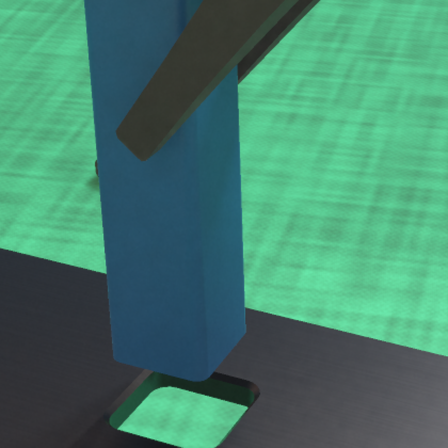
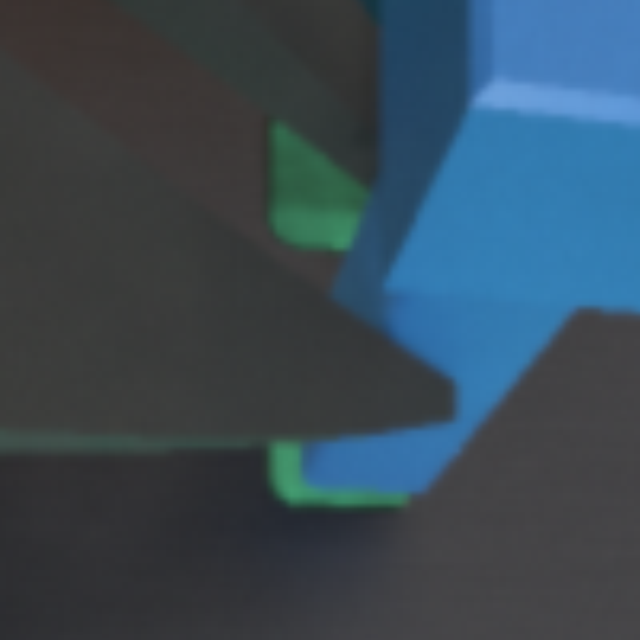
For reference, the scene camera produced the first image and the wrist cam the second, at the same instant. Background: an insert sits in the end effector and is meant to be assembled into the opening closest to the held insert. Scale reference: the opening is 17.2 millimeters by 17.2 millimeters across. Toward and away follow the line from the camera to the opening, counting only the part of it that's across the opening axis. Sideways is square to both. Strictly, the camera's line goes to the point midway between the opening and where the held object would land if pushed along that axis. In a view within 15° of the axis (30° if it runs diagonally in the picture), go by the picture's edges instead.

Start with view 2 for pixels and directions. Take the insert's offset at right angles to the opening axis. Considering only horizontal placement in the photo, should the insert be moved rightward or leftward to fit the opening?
It should be moved leftward.

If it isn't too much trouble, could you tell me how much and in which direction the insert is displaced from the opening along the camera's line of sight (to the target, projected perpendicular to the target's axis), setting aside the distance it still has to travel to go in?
0.9 mm toward the camera

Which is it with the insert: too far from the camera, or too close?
Too close to the camera, 0.9 mm.

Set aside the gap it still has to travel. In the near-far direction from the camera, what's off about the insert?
It's too near the camera.

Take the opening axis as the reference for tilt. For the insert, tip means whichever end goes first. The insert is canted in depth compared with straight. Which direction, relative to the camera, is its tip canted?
Toward the camera
